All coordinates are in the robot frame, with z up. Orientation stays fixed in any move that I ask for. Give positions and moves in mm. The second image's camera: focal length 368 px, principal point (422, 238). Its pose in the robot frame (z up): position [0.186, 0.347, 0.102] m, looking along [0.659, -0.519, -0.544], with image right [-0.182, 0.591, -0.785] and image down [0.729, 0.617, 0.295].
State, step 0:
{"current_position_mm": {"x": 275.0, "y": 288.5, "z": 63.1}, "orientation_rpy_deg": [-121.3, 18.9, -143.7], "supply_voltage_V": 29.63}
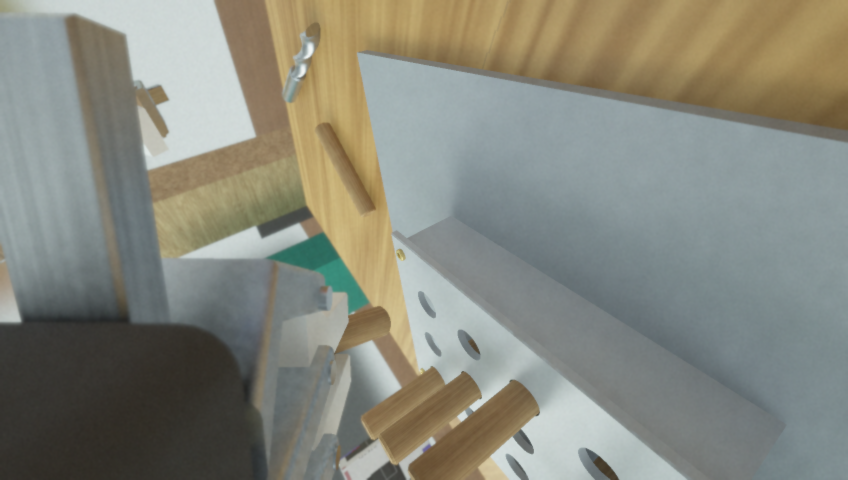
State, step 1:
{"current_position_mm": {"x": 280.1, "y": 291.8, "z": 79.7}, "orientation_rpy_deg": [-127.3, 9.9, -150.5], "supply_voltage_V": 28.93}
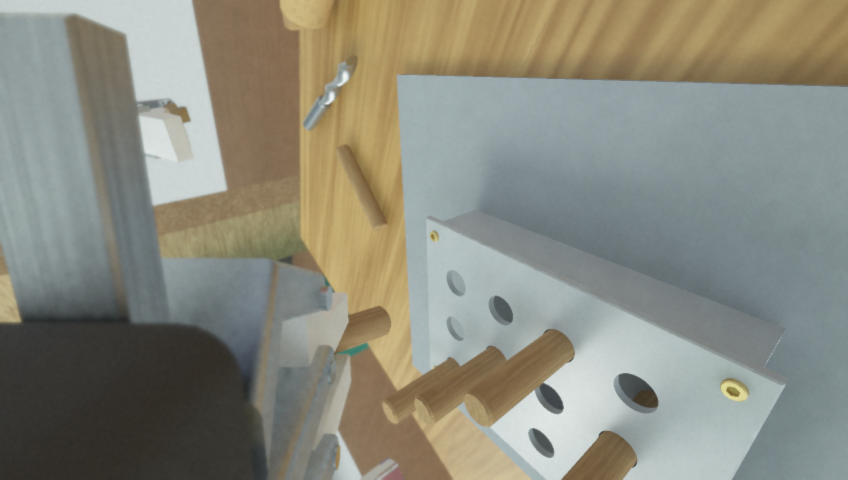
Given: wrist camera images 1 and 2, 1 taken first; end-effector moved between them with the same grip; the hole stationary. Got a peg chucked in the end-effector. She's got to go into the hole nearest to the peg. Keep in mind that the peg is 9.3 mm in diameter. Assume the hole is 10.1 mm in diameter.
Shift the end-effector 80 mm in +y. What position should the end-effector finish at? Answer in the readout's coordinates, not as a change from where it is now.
{"x": 280.1, "y": 371.8, "z": 79.7}

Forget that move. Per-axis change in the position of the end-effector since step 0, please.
{"x": 5.1, "y": 3.3, "z": 16.6}

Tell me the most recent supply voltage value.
28.93 V

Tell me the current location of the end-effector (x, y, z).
{"x": 280.1, "y": 291.8, "z": 79.7}
